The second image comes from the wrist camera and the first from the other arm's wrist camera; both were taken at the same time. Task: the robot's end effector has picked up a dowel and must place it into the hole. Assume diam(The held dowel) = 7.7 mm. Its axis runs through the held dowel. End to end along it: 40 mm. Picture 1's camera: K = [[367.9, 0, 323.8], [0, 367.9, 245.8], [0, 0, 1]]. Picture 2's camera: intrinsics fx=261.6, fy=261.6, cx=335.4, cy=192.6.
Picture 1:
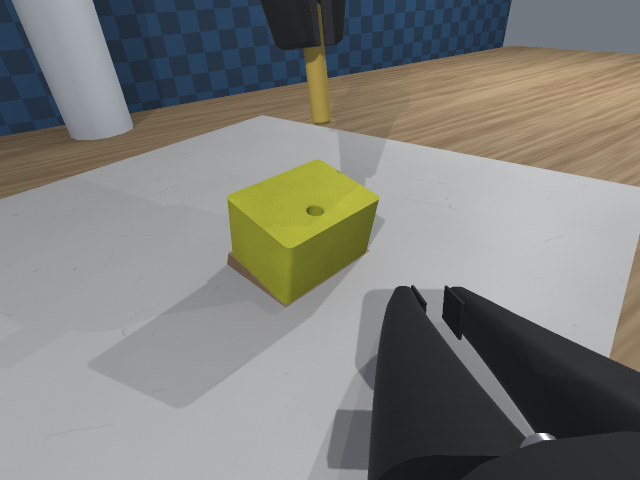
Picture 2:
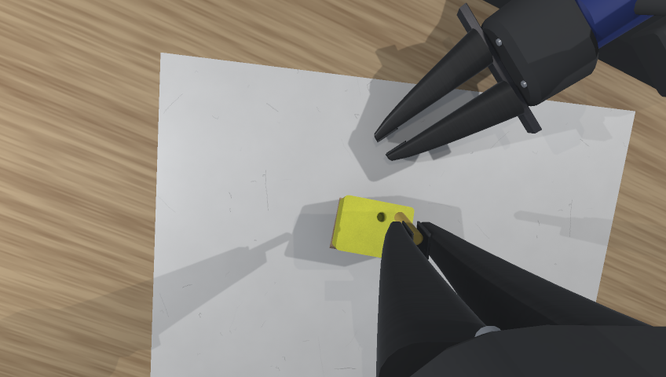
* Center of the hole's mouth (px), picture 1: (315, 210)
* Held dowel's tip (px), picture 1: (322, 123)
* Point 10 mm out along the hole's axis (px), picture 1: (316, 192)
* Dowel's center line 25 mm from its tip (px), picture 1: (314, 52)
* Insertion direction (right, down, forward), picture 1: [-0.10, 0.73, 0.68]
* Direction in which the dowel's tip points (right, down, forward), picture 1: [0.11, 0.88, 0.46]
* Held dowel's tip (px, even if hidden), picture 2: (399, 216)
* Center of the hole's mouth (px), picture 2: (381, 217)
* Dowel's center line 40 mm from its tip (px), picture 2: (416, 239)
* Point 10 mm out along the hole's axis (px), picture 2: (385, 216)
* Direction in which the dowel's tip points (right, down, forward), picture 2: [0.01, -0.22, 0.98]
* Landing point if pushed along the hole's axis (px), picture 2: (382, 217)
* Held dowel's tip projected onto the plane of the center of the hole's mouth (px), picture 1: (313, 210)
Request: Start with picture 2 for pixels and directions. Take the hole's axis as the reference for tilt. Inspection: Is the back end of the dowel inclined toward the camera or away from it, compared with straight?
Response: The back end is inclined 7° toward the camera.
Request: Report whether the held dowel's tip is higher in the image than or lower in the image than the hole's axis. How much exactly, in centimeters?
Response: Lower, 0.1 cm
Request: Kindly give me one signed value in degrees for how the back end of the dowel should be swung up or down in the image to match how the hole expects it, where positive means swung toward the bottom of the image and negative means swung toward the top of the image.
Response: -18°
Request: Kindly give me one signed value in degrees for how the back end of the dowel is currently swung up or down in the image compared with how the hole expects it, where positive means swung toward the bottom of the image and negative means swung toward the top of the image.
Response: +18°
